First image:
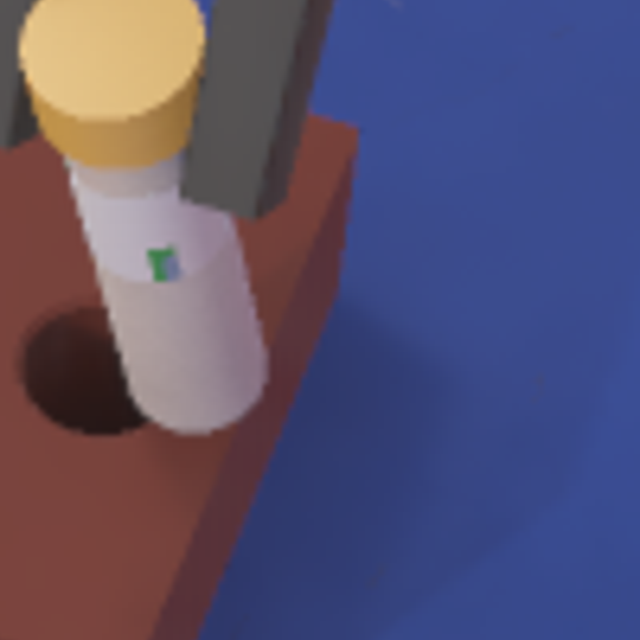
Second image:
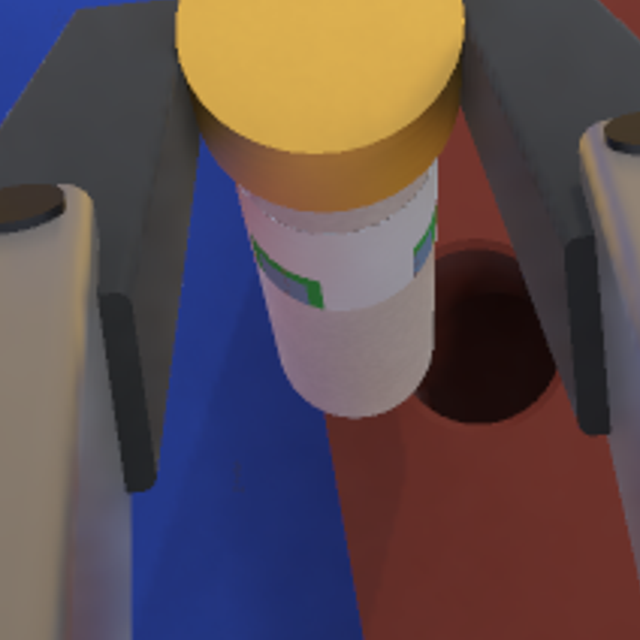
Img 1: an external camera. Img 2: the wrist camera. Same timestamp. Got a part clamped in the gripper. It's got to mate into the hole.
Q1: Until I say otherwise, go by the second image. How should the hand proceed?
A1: Tilt the part's back end 7° left and 10° down in the image, pivoting on its tip. Move the part 12.0 mm right and 1.3 mm up in the image. Then guide it straight in.
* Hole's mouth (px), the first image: [100, 365]
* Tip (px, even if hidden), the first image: [198, 375]
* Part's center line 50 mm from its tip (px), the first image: [138, 143]
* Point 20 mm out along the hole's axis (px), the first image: [107, 264]
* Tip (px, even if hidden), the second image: [356, 341]
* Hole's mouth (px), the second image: [476, 333]
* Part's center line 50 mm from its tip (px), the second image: [333, 142]
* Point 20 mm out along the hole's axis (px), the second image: [458, 304]
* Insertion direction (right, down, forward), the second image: [0.15, 0.39, 0.91]
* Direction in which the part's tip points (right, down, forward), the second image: [0.04, 0.54, 0.84]
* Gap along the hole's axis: 5.7 mm
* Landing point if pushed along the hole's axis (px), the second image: [364, 349]
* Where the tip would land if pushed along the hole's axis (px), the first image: [195, 403]
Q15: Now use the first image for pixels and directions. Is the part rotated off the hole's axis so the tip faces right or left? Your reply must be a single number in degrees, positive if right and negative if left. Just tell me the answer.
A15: 10
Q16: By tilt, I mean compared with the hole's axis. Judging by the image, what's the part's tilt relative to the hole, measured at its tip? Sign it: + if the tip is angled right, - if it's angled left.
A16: 10°
